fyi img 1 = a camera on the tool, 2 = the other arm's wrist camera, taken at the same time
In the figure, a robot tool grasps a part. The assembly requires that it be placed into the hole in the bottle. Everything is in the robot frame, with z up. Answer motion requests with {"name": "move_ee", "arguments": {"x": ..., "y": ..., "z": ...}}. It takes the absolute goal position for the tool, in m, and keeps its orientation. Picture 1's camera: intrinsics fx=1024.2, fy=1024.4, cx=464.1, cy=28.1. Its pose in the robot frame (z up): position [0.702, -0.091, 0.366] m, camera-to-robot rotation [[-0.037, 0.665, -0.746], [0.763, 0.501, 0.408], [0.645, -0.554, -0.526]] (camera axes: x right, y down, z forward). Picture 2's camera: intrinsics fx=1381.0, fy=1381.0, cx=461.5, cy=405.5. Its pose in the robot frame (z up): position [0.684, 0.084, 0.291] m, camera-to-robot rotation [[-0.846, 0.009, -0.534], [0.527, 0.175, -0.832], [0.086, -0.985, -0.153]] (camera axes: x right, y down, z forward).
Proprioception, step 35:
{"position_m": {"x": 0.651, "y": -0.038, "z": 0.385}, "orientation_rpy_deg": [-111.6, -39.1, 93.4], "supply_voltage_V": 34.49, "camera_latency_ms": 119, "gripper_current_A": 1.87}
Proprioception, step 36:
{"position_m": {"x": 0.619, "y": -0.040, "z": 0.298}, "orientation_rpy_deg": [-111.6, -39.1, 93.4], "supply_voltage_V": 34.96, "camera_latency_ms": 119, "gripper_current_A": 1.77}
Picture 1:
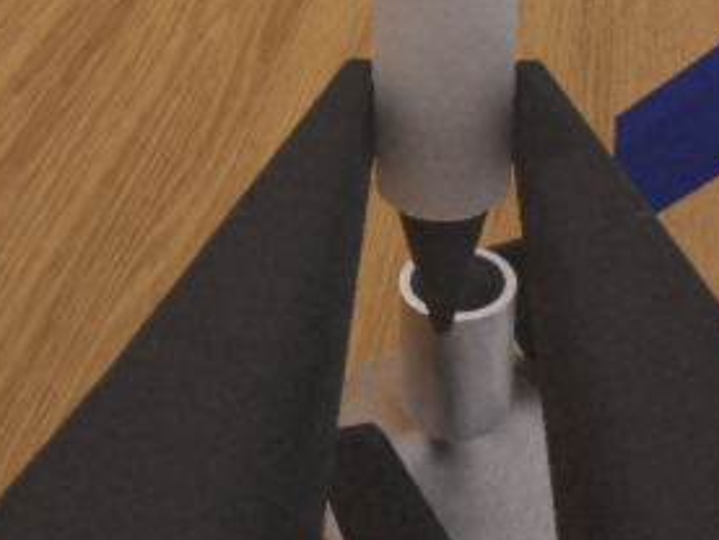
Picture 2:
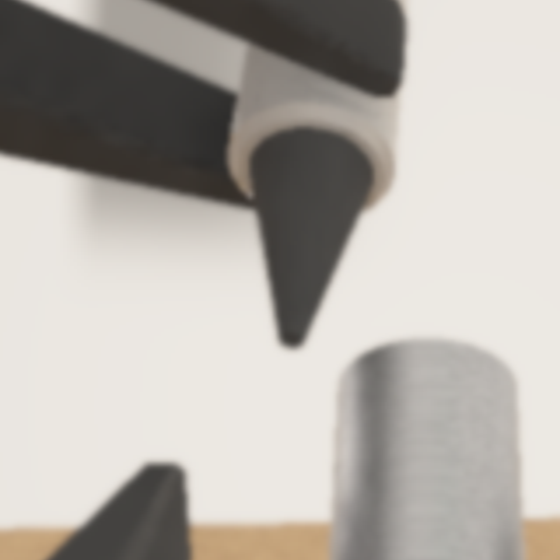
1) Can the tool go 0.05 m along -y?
{"name": "move_ee", "arguments": {"x": 0.619, "y": -0.090, "z": 0.298}}
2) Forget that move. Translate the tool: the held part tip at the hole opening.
{"name": "move_ee", "arguments": {"x": 0.608, "y": -0.035, "z": 0.294}}
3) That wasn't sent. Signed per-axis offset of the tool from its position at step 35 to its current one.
{"x": -0.032, "y": -0.002, "z": -0.087}
